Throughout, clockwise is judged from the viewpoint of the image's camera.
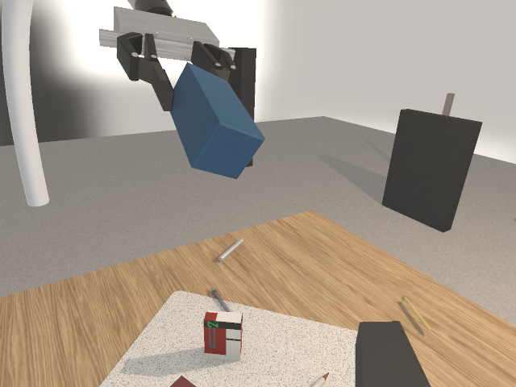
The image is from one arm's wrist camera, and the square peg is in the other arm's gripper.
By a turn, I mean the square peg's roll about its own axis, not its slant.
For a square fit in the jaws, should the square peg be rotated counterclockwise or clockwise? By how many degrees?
counterclockwise, 18.5°
